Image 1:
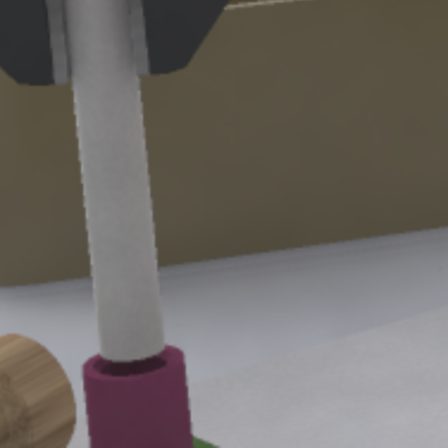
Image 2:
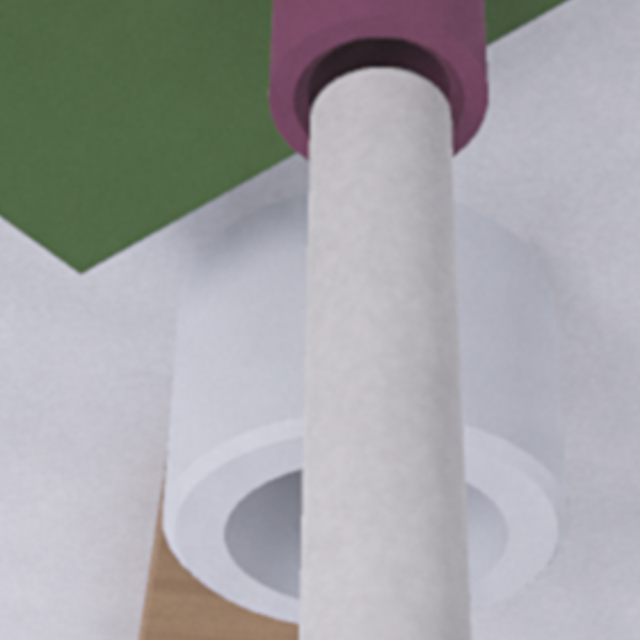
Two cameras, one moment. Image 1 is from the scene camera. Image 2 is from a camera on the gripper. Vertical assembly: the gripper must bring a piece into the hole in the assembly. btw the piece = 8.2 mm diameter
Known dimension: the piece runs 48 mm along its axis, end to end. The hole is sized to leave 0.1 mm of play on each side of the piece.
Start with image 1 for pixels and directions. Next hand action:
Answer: It's lined up and straight, so guide it straight in.
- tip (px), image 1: (132, 349)
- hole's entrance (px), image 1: (133, 361)
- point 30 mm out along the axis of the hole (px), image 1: (109, 132)
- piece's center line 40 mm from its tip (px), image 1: (101, 41)
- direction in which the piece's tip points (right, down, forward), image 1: [0.07, 0.99, 0.15]
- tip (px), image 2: (380, 121)
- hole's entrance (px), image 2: (378, 102)
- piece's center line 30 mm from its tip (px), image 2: (385, 566)
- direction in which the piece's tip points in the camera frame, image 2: [0.01, -0.85, 0.53]
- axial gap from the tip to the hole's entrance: 0.0016 m
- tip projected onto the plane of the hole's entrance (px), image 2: (380, 101)
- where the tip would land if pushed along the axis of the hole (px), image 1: (134, 361)
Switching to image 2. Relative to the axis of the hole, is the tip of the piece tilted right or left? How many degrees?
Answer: 0 degrees
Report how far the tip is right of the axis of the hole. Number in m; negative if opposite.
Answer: 0.0001
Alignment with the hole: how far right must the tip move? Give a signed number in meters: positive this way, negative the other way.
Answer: -0.0001
